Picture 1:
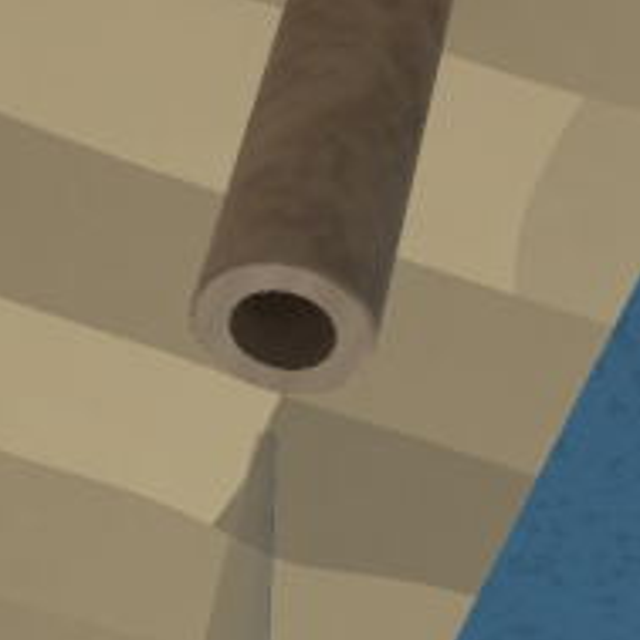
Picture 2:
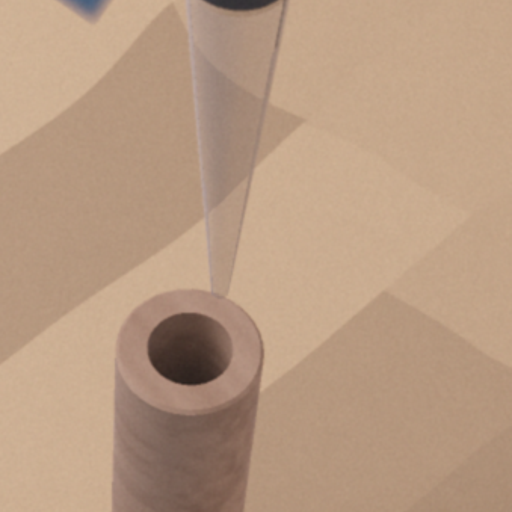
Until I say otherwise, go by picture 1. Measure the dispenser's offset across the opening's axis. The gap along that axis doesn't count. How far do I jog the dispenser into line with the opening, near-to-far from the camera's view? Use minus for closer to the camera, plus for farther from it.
+3.8 mm
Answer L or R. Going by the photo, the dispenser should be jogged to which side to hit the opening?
L
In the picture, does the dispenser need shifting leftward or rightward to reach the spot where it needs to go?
It needs shifting leftward.
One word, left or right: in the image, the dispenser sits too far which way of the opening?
right
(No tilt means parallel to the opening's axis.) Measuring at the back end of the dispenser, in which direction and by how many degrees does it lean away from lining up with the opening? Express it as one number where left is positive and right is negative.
-5°
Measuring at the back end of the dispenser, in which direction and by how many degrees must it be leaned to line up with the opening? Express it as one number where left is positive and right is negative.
+5°
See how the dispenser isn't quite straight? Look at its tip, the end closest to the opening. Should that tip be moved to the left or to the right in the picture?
Right
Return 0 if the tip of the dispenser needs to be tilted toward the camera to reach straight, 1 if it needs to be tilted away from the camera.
0
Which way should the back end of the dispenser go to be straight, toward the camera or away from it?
Away from the camera, by 2°.
